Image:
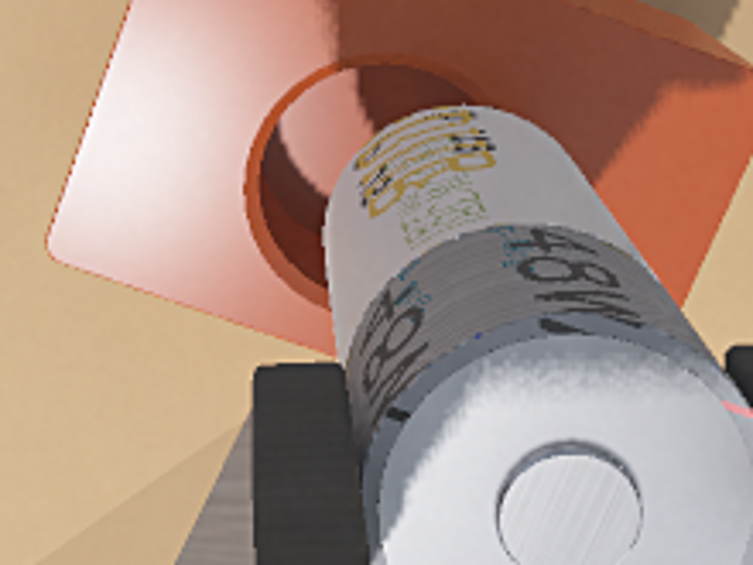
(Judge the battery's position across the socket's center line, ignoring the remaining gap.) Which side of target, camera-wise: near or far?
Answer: Far.
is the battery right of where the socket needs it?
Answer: yes
